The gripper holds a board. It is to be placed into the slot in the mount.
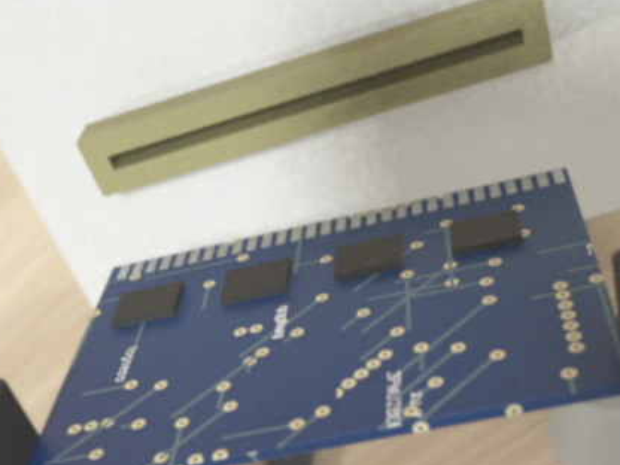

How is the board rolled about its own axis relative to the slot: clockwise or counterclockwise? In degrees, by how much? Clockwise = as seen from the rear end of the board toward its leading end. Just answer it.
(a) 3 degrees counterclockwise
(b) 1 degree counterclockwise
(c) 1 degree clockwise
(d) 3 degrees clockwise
d

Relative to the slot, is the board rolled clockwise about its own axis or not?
yes

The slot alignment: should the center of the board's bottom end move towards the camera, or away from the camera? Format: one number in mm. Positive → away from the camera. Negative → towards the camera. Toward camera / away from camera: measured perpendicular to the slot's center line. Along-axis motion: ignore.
-8.3

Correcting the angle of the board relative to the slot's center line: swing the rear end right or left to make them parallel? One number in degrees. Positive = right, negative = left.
2

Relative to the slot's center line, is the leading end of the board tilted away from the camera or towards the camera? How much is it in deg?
towards, 1 degree

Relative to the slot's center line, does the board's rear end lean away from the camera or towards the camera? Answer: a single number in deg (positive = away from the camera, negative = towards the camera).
1
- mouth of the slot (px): (310, 101)
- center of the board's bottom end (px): (333, 223)
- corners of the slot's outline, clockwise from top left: (109, 155), (518, 28), (522, 44), (116, 169)
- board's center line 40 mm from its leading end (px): (314, 415)
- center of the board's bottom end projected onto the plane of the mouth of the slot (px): (333, 158)
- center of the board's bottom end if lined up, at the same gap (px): (306, 162)
